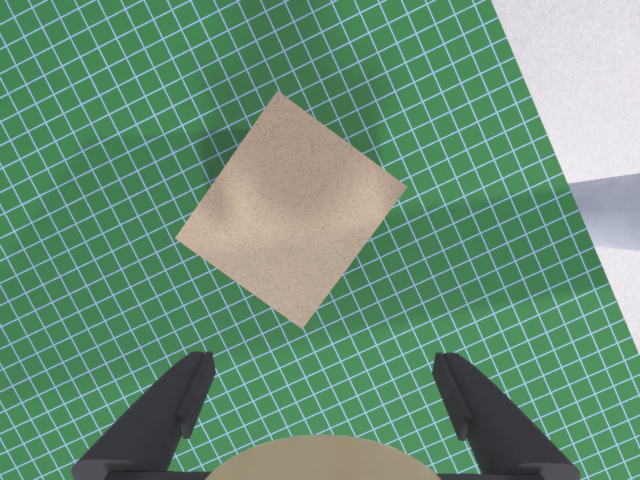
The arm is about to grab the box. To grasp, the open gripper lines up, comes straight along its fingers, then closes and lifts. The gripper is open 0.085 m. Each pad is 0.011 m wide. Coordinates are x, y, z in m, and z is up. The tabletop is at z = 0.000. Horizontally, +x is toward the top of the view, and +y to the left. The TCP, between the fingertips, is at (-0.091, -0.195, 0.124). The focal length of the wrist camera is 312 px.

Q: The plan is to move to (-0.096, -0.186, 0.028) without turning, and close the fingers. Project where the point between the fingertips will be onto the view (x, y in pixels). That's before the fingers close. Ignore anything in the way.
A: (310, 306)

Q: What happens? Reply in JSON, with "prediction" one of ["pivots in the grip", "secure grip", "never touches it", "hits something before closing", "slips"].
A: {"prediction": "slips"}

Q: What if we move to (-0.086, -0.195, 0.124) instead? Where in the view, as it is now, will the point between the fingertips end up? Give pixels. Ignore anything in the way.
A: (323, 349)

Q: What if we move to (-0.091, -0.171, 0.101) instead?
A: (271, 339)

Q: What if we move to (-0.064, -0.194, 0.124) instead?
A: (321, 293)

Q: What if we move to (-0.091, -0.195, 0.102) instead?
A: (323, 340)

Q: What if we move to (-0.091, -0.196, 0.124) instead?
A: (326, 361)

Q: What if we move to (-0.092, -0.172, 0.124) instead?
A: (264, 365)

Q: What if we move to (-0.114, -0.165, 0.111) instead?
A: (255, 399)

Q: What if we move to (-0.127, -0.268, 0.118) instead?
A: (502, 441)
